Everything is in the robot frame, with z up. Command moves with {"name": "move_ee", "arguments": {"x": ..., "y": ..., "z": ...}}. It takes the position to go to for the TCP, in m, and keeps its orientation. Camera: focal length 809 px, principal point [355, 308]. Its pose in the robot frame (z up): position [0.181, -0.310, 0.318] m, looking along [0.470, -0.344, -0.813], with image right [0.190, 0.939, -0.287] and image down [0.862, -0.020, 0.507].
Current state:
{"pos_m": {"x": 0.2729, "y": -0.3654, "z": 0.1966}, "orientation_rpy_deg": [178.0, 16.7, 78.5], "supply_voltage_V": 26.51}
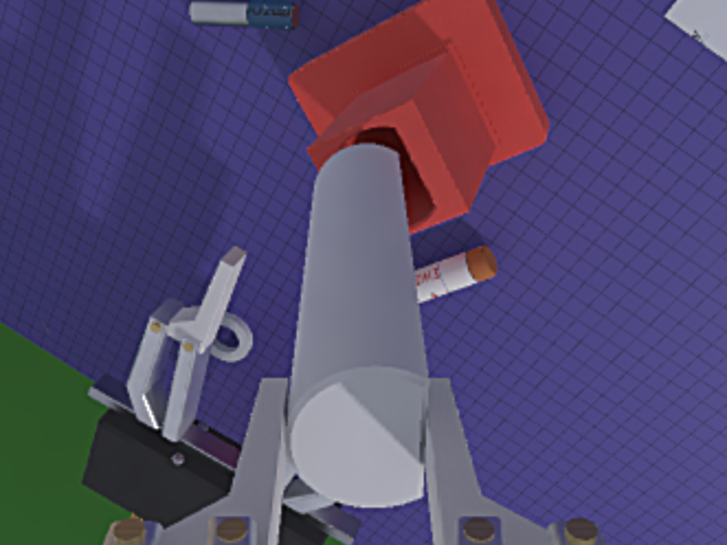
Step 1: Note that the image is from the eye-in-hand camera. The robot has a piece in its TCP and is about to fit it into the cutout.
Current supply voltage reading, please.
26.51 V

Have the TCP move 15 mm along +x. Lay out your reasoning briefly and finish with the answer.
Now at {"x": 0.2729, "y": -0.3654, "z": 0.1966}
Move by {"x": 0.0150, "y": 0.0000, "z": 0.0000}
x: 0.2729 + 0.0150 = 0.2879
y: -0.3654 + 0.0000 = -0.3654
z: 0.1966 + 0.0000 = 0.1966
So: {"name": "move_ee", "arguments": {"x": 0.2879, "y": -0.3654, "z": 0.1966}}
